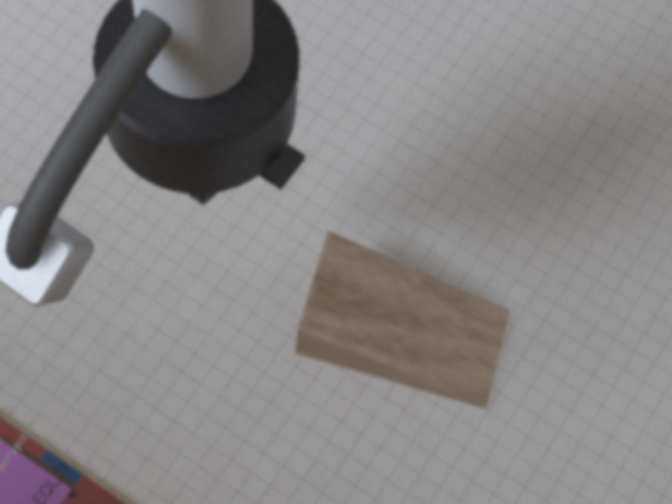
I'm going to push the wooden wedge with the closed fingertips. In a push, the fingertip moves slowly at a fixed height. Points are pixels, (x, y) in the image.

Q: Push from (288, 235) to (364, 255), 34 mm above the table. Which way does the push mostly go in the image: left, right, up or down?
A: right

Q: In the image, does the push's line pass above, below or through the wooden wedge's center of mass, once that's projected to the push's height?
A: Above it

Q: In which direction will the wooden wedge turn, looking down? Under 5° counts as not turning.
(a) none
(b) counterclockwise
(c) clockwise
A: c
